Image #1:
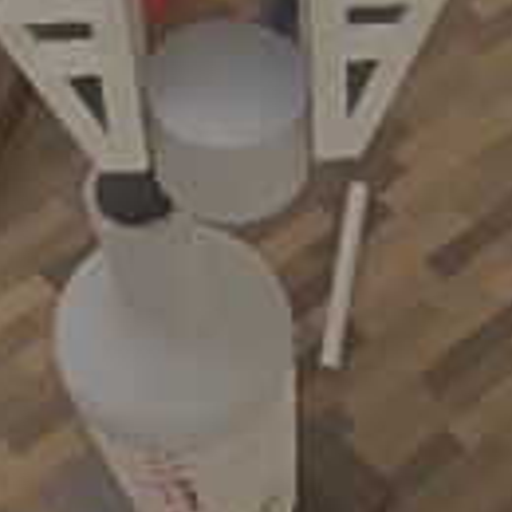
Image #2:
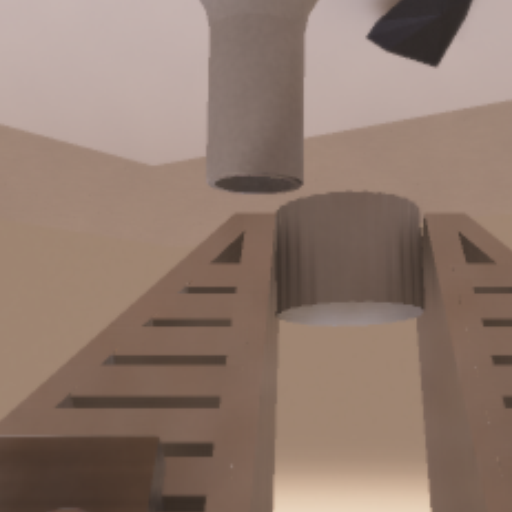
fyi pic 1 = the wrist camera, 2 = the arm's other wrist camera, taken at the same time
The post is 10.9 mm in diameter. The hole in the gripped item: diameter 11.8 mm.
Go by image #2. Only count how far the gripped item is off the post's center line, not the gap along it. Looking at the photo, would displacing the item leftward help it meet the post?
Yes
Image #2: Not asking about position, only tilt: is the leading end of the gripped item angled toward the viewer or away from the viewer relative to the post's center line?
Away
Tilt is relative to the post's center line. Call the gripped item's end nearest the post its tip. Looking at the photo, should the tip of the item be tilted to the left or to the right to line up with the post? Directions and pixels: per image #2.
To the right.
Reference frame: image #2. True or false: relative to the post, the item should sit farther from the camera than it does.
True
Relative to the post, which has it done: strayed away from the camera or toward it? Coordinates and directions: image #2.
toward
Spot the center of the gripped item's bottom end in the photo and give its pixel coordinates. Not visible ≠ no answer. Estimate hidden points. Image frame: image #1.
(231,161)
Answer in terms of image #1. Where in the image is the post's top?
(135,189)
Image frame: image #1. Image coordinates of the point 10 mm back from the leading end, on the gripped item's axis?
(227,92)
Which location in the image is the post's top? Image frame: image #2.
(254,185)
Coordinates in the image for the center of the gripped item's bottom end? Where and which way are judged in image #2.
(347,213)
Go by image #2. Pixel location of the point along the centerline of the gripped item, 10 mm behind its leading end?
(350,302)
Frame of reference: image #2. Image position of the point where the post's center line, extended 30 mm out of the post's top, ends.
(249,458)
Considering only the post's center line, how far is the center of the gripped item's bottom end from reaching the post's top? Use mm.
3.3 mm
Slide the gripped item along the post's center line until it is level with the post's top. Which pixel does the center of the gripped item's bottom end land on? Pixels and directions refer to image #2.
(347,184)
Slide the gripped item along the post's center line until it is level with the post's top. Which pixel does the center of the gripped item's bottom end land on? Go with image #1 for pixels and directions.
(233,178)
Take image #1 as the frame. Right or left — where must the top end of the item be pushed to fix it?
It must be pushed to the left.
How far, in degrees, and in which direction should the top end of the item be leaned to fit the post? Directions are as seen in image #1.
2° to the left
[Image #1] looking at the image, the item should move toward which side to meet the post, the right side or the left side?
the left side
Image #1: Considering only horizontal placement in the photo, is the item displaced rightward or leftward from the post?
It's displaced rightward.
